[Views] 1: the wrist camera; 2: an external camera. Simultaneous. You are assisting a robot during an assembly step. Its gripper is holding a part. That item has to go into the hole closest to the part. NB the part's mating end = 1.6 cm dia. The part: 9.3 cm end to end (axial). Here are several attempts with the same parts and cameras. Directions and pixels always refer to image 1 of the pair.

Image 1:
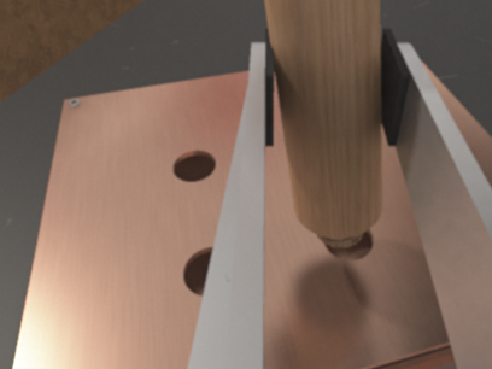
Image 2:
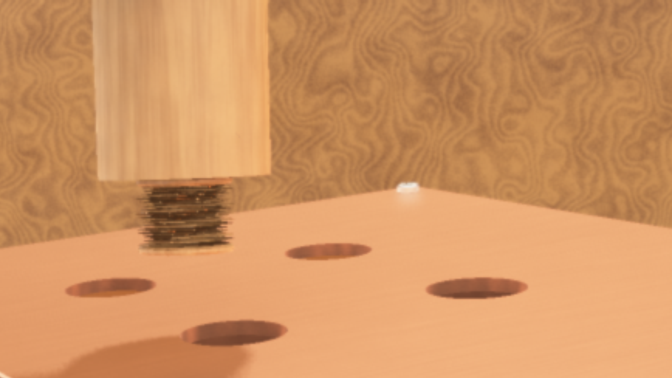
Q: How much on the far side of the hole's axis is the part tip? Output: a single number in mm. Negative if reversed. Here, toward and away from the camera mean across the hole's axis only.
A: -6.7
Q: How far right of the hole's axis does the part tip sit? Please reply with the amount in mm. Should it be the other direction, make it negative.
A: -2.9

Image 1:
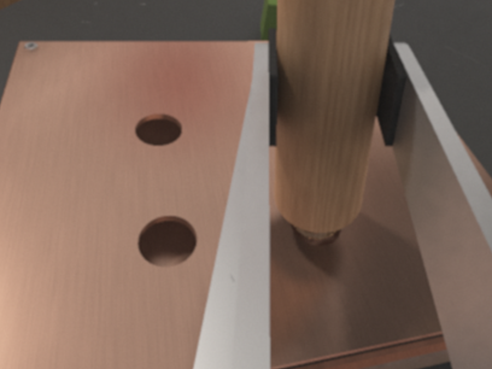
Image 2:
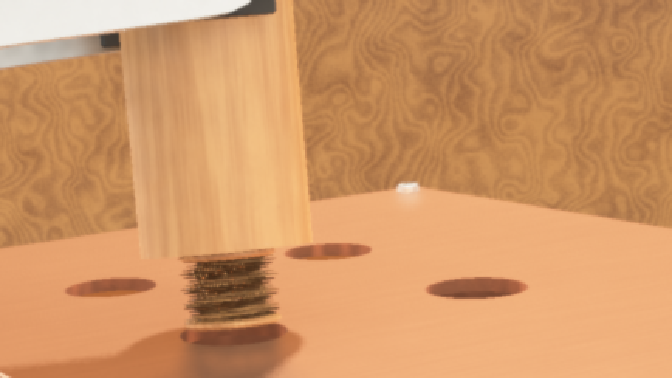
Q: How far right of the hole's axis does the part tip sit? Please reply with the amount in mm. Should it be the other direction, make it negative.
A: -0.2

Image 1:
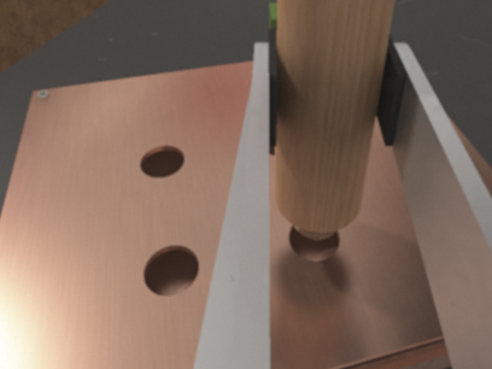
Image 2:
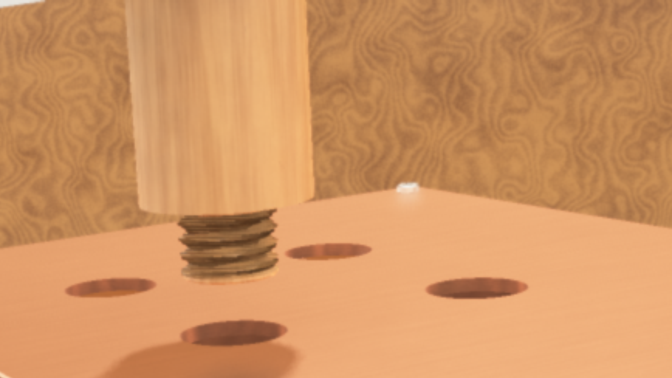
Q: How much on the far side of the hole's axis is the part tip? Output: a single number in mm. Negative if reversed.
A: 0.0
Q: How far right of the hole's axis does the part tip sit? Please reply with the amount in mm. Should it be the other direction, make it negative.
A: 0.0

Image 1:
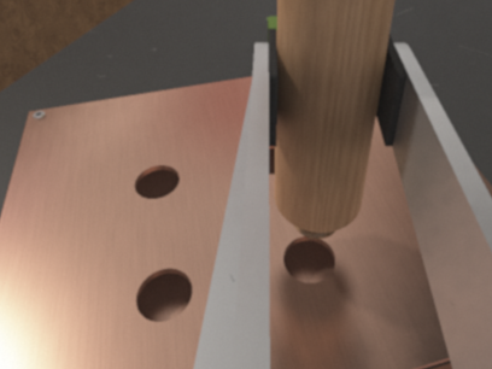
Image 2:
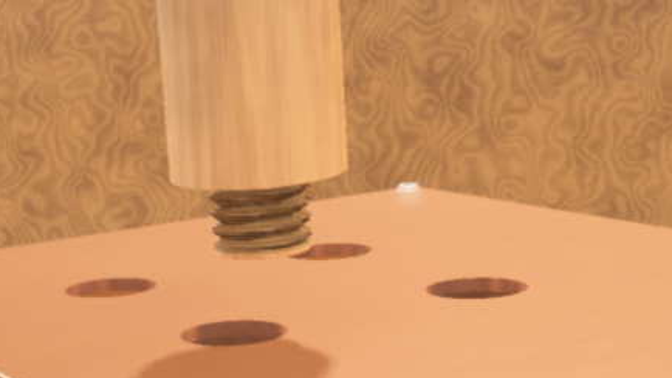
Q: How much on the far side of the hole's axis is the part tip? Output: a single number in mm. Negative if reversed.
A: 5.2
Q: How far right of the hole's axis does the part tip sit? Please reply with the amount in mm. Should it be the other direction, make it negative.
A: 1.5
